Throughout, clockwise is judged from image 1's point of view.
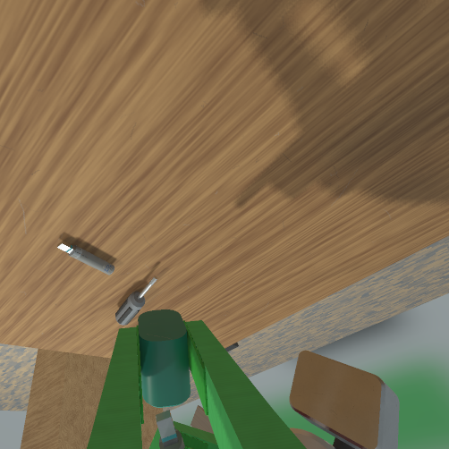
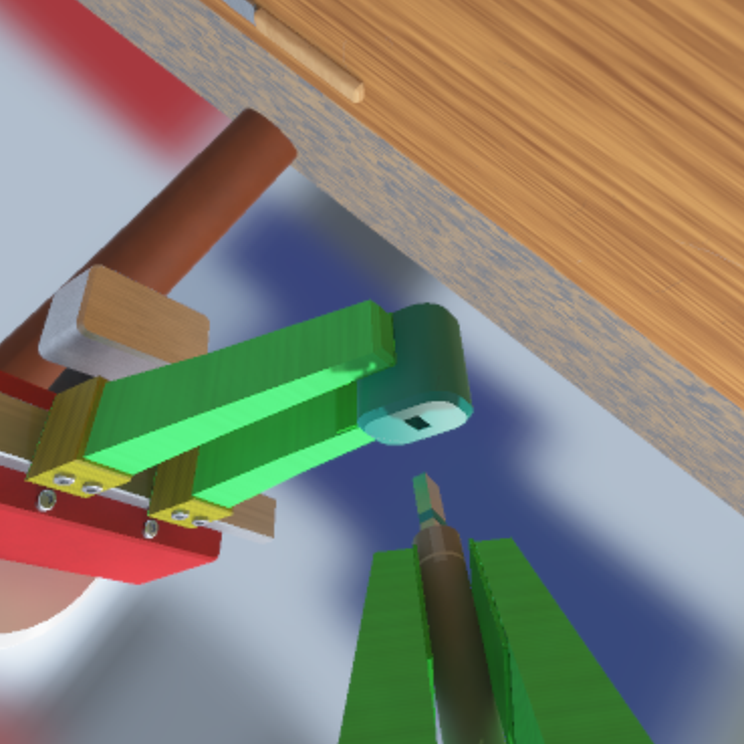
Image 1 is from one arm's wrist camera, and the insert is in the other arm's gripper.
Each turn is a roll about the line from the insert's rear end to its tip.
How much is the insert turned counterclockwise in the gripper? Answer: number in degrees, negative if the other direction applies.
-28.4

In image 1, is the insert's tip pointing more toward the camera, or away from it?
toward
